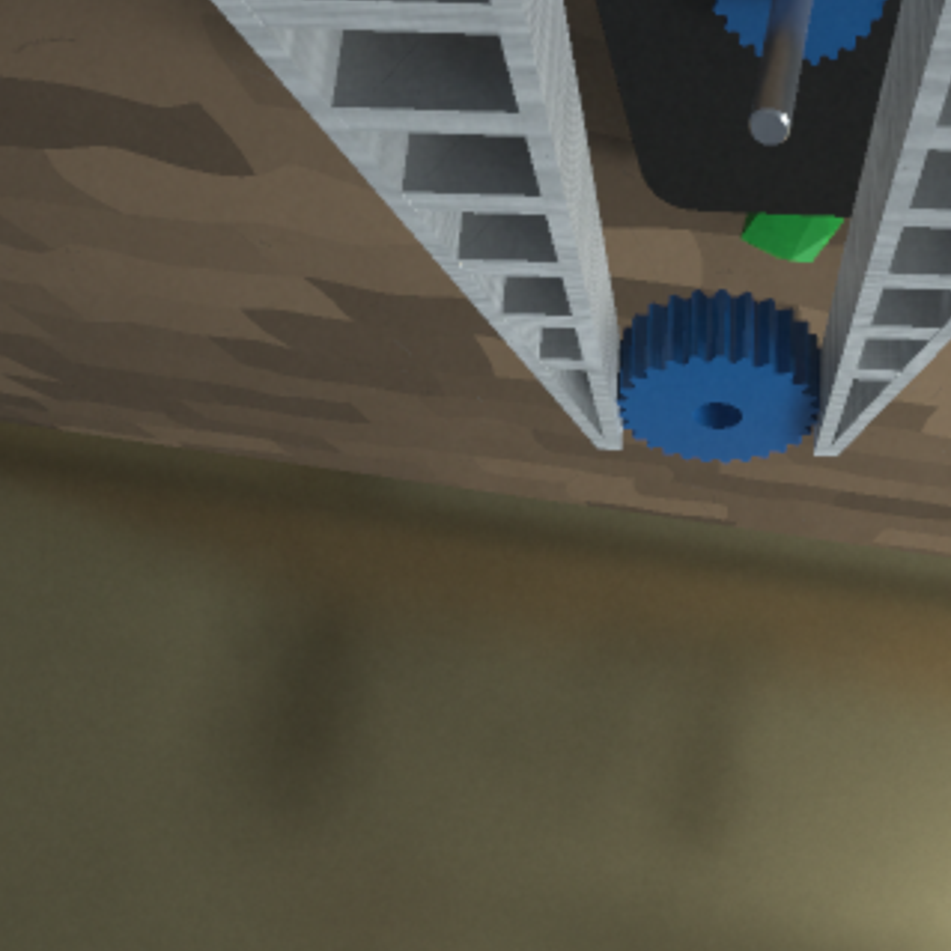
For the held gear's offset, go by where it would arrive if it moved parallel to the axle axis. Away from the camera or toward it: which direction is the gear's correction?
Toward the camera.
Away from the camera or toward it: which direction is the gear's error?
Away from the camera.
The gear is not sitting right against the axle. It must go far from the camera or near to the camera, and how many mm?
Near to the camera, by 5.9 mm.
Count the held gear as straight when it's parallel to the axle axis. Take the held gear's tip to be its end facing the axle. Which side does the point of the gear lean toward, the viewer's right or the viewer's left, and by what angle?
The viewer's left, 8°
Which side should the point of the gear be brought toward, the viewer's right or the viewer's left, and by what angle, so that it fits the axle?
The viewer's right, 8°
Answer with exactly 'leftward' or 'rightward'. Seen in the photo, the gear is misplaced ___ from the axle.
leftward
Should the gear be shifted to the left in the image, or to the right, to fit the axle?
It should be shifted to the right.
